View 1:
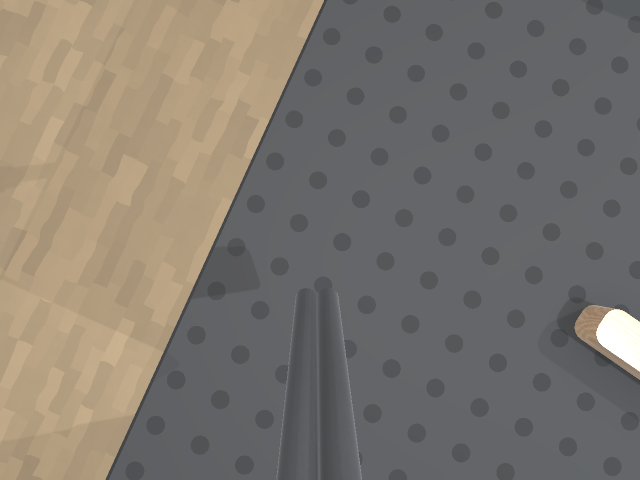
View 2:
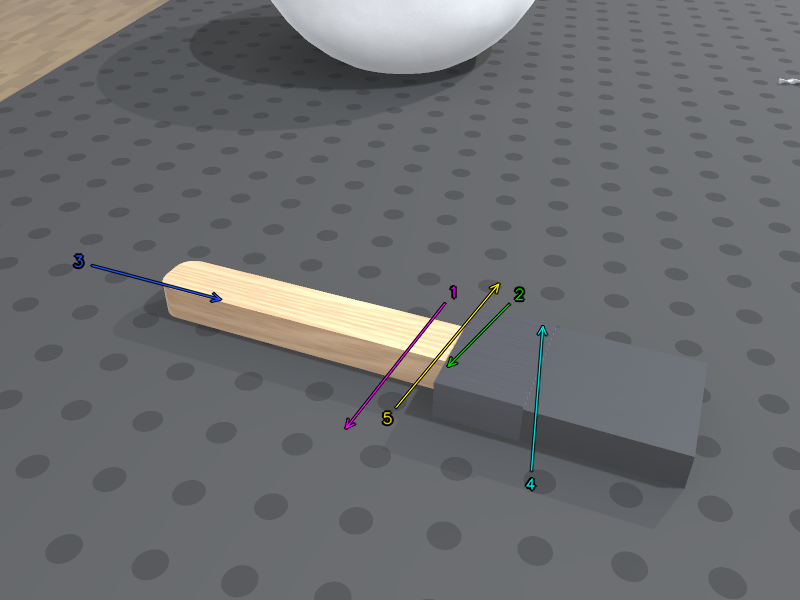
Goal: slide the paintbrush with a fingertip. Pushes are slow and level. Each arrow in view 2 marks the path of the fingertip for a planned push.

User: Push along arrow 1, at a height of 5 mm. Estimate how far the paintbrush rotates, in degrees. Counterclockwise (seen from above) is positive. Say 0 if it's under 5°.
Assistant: 40
